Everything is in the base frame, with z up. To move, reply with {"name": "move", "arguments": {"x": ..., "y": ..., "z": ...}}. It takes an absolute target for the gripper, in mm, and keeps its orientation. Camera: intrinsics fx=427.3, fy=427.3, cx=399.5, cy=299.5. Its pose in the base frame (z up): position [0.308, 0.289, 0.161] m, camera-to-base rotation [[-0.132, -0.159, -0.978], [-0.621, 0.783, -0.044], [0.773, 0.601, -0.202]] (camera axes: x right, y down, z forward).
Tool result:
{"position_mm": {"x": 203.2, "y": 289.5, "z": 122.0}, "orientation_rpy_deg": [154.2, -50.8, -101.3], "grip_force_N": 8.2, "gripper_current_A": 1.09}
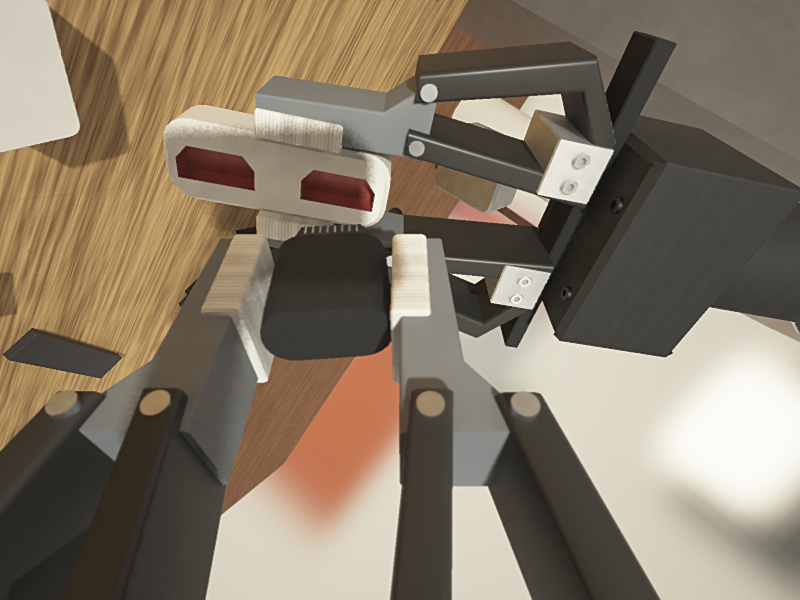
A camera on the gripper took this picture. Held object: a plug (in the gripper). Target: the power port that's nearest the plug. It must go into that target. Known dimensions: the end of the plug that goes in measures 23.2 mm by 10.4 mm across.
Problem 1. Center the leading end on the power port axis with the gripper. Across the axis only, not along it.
{"name": "move", "arguments": {"x": 207.0, "y": 287.2, "z": 119.6}}
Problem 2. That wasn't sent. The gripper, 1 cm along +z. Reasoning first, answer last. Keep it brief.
Now at {"x": 203.2, "y": 289.5, "z": 122.0}
Move by {"x": 0.0, "y": 0.0, "z": 10.0}
x: 203.2 + 0.0 = 203.2
y: 289.5 + 0.0 = 289.5
z: 122.0 + 10.0 = 132.0
So: {"name": "move", "arguments": {"x": 203.2, "y": 289.5, "z": 132.0}}
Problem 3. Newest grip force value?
8.2 N
